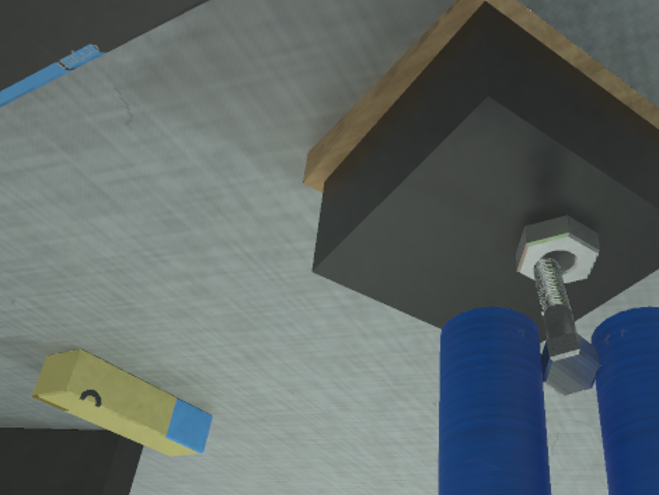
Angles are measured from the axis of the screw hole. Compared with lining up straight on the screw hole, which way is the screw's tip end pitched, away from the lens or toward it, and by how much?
Away from the lens, 21.0°
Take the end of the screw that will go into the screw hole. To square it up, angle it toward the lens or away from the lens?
Toward the lens
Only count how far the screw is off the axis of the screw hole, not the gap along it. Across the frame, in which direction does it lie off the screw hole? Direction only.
left
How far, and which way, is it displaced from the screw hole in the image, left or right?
1.8 mm left
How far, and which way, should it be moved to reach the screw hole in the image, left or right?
1.8 mm right
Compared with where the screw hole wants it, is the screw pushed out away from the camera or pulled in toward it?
Pulled in
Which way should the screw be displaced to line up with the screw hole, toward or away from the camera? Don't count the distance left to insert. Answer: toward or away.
away
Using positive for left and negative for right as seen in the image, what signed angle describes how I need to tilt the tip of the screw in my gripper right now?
-4.5°
